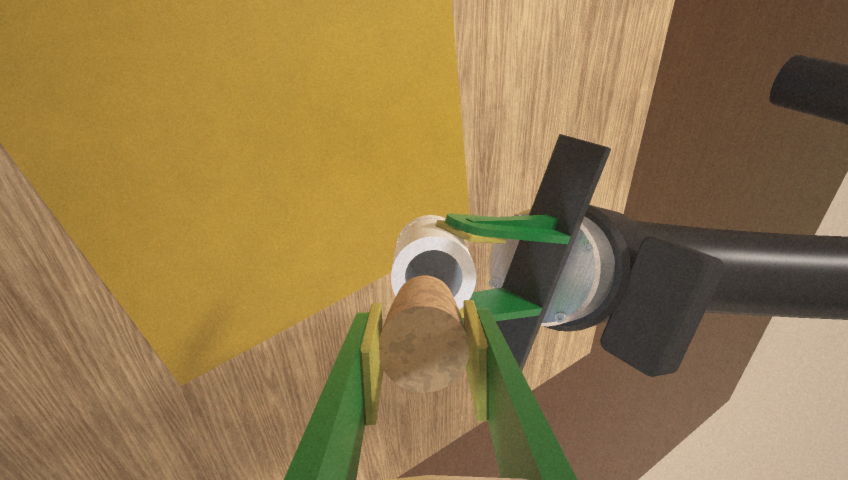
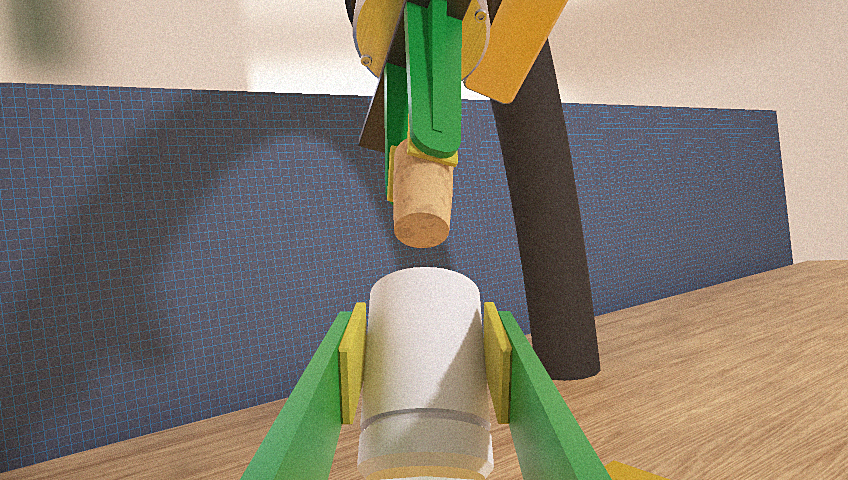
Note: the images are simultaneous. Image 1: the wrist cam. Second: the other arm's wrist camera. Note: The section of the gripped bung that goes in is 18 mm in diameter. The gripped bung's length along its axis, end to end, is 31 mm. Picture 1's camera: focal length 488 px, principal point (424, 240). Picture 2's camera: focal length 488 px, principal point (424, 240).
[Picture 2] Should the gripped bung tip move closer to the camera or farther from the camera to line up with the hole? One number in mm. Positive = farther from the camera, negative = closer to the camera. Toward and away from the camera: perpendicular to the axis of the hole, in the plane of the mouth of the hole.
-3
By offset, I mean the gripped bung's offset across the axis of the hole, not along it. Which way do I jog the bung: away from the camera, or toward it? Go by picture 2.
toward
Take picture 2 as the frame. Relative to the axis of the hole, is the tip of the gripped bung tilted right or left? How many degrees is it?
Left, 1 deg
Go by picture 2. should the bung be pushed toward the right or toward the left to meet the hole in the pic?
toward the right
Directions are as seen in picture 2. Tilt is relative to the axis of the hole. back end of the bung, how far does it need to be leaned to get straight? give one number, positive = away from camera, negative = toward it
-2°
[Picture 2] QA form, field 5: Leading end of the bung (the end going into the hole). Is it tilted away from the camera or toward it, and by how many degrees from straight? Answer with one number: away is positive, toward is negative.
-2°
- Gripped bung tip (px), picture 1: (424, 303)
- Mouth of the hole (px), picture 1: (433, 278)
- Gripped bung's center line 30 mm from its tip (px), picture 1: (423, 348)
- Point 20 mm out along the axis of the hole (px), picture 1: (436, 299)
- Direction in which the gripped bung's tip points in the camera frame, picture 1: [0.01, -0.19, 0.98]
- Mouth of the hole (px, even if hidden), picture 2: (424, 297)
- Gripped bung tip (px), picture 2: (421, 231)
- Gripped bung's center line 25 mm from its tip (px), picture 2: (423, 170)
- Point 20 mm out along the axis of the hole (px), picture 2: (424, 234)
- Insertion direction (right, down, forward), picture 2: [0.00, 0.79, -0.61]
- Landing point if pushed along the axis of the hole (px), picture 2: (421, 304)
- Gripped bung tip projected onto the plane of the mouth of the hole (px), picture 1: (423, 277)
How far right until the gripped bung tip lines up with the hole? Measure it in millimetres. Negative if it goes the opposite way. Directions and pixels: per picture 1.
3
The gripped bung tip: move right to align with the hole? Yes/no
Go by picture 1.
Yes
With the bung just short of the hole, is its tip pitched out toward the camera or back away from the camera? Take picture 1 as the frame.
Back away from the camera
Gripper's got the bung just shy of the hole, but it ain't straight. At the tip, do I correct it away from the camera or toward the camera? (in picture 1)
Toward
